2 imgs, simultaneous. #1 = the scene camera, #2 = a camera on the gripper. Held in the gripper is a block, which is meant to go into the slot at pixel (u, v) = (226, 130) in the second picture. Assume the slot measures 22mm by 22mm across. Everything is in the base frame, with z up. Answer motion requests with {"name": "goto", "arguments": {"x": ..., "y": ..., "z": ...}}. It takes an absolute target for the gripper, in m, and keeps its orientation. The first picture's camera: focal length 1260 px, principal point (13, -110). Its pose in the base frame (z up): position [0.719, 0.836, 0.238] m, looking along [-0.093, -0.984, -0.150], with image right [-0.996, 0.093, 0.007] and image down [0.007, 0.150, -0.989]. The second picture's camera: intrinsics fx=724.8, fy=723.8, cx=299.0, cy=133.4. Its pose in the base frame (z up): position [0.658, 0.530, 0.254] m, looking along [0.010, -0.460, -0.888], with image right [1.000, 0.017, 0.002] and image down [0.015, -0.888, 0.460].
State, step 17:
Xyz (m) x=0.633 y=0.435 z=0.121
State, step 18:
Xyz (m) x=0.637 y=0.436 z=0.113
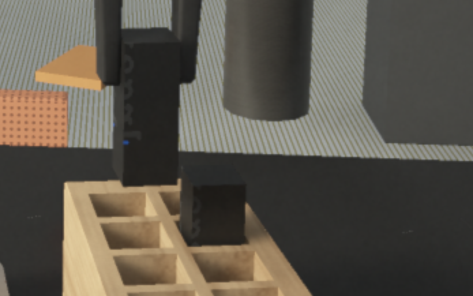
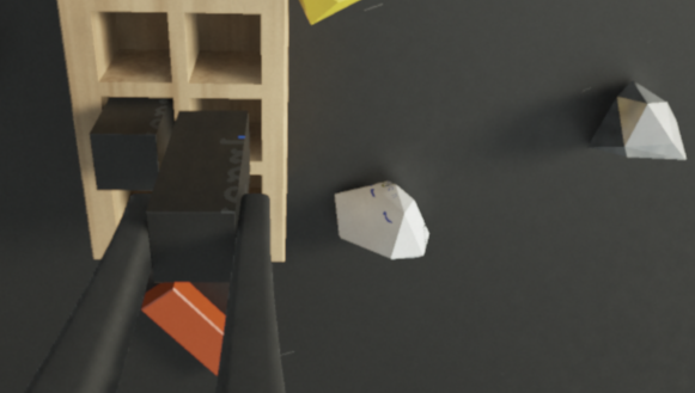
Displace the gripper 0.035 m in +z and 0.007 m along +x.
{"name": "goto", "arguments": {"x": 0.644, "y": 0.436, "z": 0.148}}
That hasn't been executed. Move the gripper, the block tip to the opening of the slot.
{"name": "goto", "arguments": {"x": 0.638, "y": 0.426, "z": 0.088}}
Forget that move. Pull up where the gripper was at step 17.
x=0.633 y=0.435 z=0.121
